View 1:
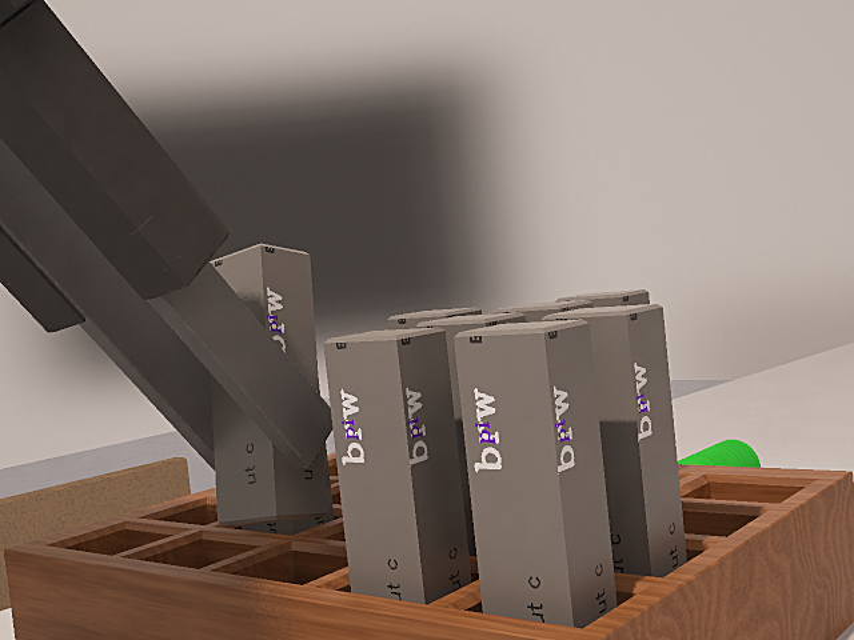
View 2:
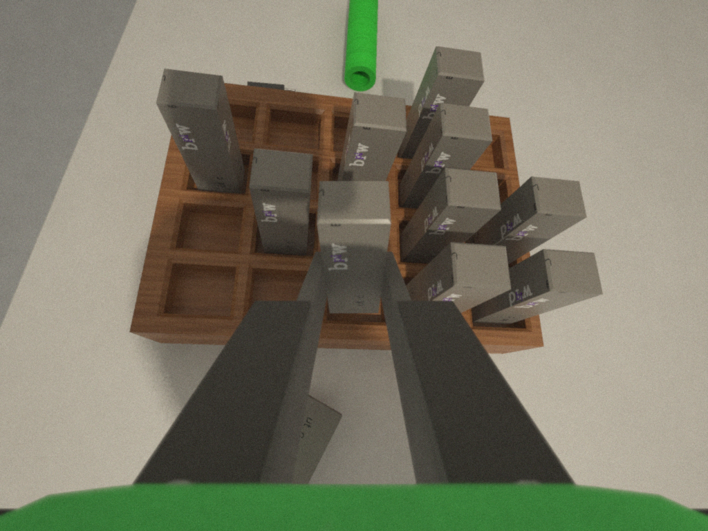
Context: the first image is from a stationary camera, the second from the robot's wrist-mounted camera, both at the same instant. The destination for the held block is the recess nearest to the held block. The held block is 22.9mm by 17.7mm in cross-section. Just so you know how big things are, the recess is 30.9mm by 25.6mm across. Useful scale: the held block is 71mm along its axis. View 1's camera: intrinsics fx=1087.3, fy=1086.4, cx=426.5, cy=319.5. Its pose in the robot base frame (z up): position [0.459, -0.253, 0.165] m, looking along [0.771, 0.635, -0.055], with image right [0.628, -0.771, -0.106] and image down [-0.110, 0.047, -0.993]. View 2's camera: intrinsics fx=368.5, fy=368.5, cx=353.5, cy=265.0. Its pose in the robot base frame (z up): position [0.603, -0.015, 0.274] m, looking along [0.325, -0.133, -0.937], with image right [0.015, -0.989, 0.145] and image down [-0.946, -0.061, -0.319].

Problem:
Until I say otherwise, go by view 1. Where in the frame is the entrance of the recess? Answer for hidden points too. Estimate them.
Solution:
(296, 561)
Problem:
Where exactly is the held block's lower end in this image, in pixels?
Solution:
(272, 521)
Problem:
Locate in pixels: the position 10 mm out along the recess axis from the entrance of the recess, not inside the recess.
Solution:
(292, 523)
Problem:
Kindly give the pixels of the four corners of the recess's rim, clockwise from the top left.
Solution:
(219, 569), (290, 543), (372, 552), (302, 581)
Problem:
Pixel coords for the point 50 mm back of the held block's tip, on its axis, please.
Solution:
(261, 333)
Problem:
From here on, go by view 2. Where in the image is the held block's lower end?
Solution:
(354, 297)
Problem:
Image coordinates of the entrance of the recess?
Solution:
(357, 296)
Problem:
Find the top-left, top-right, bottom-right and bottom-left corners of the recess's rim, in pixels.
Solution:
(328, 271), (386, 274), (387, 322), (326, 319)
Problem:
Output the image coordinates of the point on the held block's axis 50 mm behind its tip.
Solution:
(354, 237)
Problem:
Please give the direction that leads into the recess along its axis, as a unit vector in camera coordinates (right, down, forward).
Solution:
[-0.15, 0.32, 0.94]
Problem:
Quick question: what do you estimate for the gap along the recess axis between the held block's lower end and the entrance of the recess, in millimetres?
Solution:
11.2 mm
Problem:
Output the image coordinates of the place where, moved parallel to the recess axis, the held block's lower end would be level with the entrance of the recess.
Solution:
(350, 302)
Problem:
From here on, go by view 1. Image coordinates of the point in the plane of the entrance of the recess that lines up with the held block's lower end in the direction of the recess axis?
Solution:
(277, 563)
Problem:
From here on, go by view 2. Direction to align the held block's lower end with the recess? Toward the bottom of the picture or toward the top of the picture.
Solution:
up
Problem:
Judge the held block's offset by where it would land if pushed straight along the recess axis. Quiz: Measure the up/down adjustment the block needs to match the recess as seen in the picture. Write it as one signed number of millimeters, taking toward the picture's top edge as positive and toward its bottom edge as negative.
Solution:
+3.3 mm
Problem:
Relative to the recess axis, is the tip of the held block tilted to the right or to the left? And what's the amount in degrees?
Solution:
right, 8 degrees
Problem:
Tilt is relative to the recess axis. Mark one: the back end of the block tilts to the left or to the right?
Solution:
left
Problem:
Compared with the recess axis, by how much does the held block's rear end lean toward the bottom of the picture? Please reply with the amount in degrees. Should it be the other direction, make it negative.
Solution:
-12
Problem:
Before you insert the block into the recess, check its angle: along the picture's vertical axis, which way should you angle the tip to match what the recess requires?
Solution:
Up
